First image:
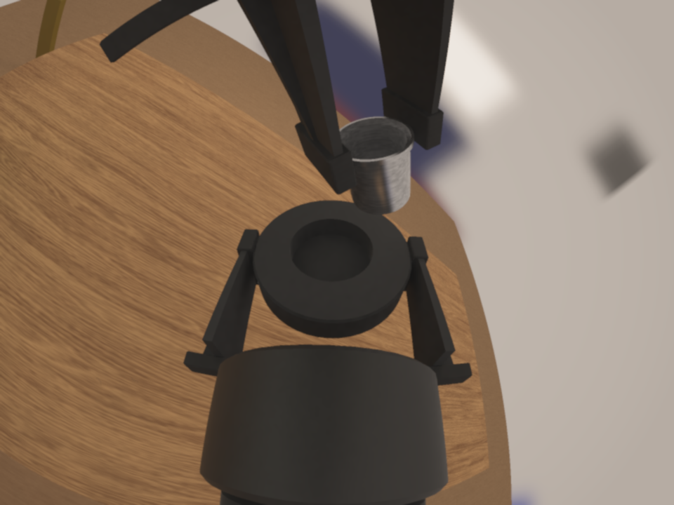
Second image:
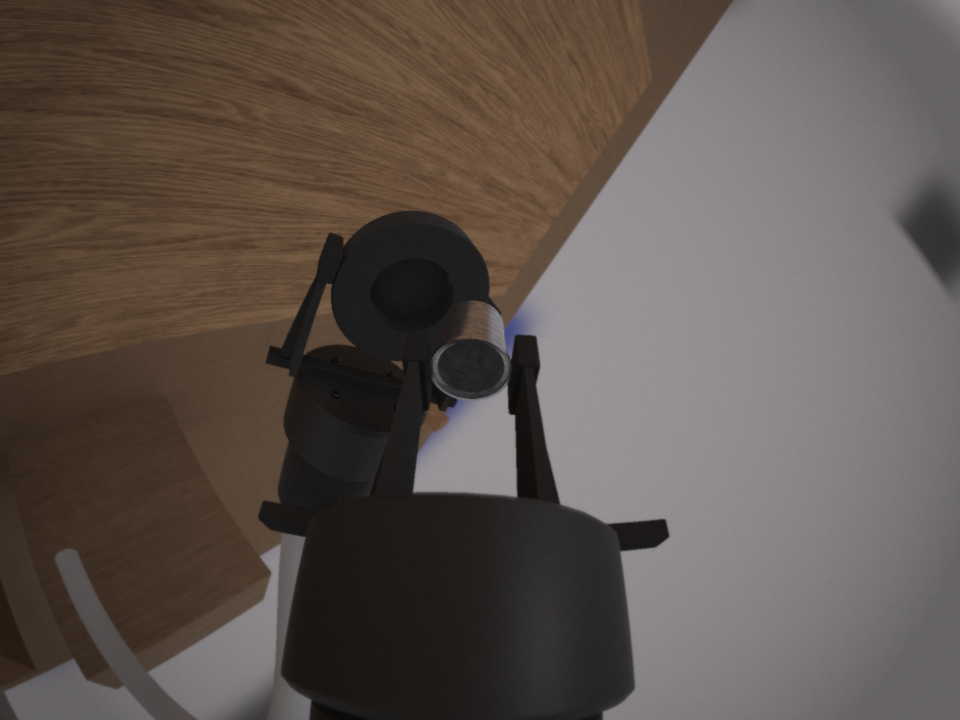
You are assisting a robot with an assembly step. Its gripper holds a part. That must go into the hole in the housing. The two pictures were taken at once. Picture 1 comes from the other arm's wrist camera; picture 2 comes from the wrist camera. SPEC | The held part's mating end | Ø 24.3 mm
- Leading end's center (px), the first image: [380, 192]
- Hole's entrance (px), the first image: [331, 246]
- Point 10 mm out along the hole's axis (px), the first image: [332, 231]
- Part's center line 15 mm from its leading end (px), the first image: [376, 164]
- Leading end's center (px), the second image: [472, 326]
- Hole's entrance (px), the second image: [412, 297]
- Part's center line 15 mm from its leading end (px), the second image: [471, 349]
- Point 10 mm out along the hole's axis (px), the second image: [415, 308]
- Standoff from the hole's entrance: 25.5 mm
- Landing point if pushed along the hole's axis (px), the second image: [458, 295]
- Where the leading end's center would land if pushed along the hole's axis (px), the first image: [372, 235]
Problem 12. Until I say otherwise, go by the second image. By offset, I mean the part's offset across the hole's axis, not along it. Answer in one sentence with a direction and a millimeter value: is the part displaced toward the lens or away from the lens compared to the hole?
It is displaced 7.8 mm away from the lens.
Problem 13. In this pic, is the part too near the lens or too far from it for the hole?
Too far
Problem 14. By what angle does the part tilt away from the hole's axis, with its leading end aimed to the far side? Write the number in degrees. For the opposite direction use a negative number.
5
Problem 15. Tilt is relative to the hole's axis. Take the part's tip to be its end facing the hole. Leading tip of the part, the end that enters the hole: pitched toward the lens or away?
Away
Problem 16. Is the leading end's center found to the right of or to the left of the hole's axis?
Right
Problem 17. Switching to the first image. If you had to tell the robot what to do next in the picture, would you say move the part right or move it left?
I'd say move it left.
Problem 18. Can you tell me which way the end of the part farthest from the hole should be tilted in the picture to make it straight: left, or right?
Right
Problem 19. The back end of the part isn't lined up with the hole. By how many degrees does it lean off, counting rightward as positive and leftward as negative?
-14°
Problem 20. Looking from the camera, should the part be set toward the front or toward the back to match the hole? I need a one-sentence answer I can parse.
It should be set toward the front.
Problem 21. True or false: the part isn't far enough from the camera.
False
